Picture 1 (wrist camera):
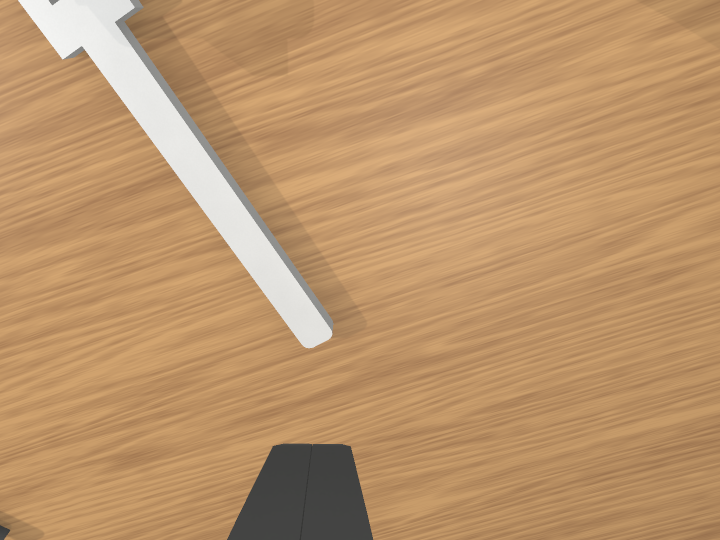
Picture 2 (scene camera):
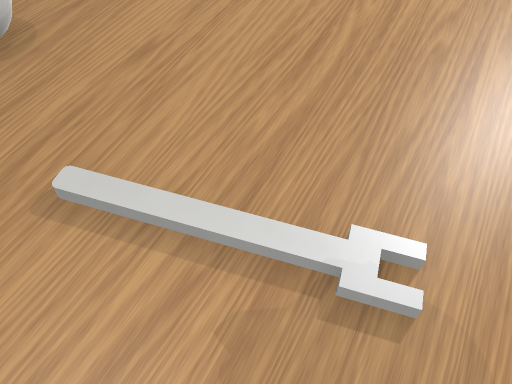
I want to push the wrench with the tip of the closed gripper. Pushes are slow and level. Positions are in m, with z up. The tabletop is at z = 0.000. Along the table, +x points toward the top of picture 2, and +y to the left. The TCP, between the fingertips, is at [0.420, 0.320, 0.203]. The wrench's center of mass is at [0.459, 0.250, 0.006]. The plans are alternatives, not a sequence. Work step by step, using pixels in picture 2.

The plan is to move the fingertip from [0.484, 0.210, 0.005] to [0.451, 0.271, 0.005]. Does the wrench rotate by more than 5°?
Center of mass: [244, 231]
Path: [308, 199] to [208, 243]
Looking along the push, its line passes 0.003 m right of the center of mass.
That leaves almost no lever to turn it.
Answer: No

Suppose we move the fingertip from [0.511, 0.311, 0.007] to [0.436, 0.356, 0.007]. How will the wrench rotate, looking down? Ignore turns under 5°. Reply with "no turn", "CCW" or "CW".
Center of mass: [244, 231]
Path: [154, 163] to [56, 262]
Looking along the push, its line passes 0.079 m right of the center of mass.
Pushing on the right turns it counterclockwise.
Answer: CCW

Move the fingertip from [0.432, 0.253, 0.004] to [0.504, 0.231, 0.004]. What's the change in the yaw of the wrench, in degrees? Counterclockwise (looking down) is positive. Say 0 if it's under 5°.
Center of mass: [244, 231]
Path: [239, 273] to [274, 176]
Looking along the push, its line passes 0.005 m right of the center of mass.
Pushing on the right turns it counterclockwise.
Answer: 28

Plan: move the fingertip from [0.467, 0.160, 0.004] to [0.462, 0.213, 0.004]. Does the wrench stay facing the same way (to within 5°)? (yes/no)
Center of mass: [244, 231]
Path: [389, 223] to [305, 229]
Looking along the push, its line passes 0.001 m left of the center of mass.
That leaves almost no lever to turn it.
Answer: yes
